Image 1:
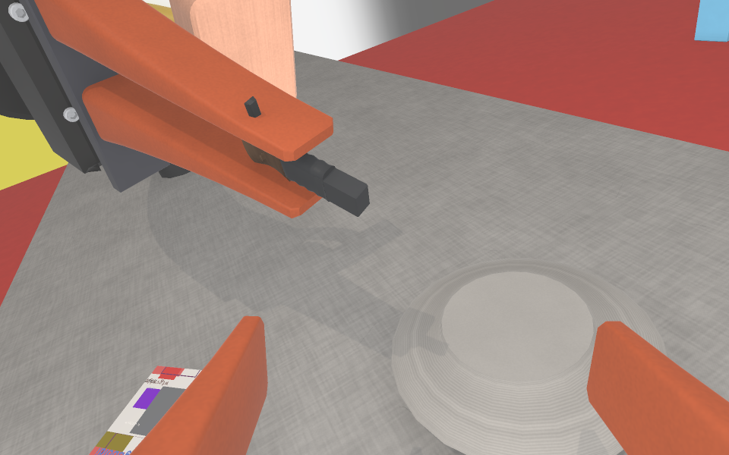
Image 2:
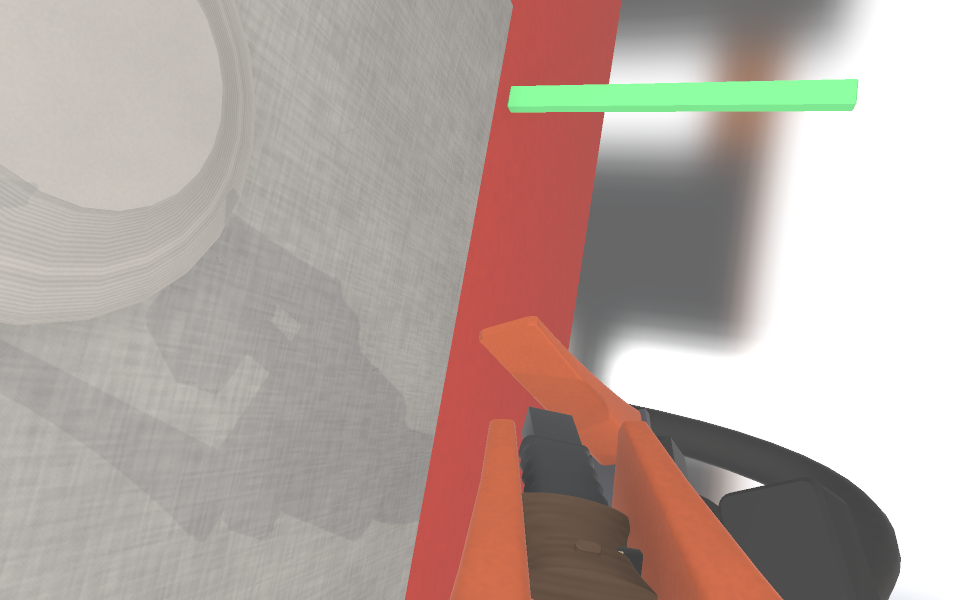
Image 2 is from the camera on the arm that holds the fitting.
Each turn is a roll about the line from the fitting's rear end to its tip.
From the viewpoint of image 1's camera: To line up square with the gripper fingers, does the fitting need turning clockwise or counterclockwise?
clockwise
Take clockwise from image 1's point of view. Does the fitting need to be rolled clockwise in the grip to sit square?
yes
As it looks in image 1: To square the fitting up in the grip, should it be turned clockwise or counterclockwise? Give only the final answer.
clockwise
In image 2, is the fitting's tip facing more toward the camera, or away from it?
away
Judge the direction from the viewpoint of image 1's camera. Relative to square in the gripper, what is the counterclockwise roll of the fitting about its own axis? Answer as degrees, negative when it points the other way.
13
